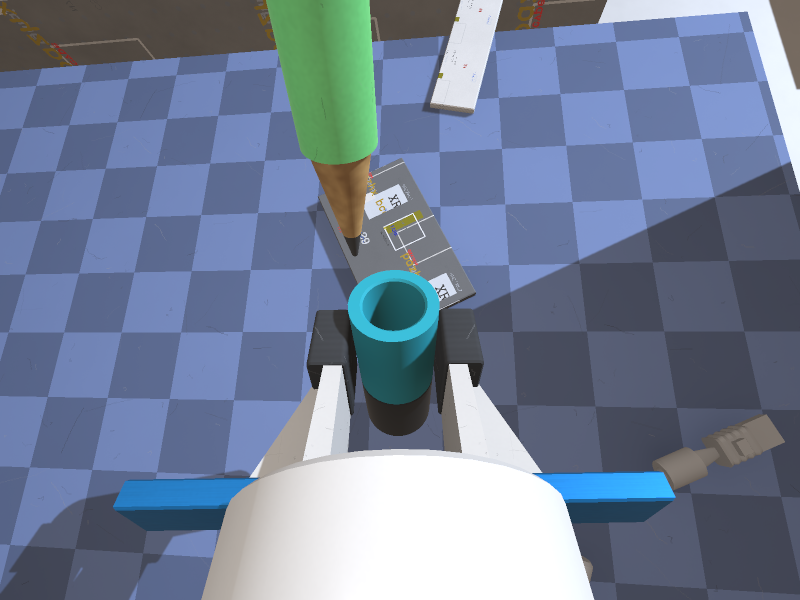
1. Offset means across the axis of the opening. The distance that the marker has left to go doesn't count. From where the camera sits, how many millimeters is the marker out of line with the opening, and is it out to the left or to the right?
7.9 mm, to the left
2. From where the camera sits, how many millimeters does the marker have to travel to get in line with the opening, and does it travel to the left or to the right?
7.9 mm, to the right
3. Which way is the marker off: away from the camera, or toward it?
toward
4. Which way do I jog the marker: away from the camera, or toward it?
away
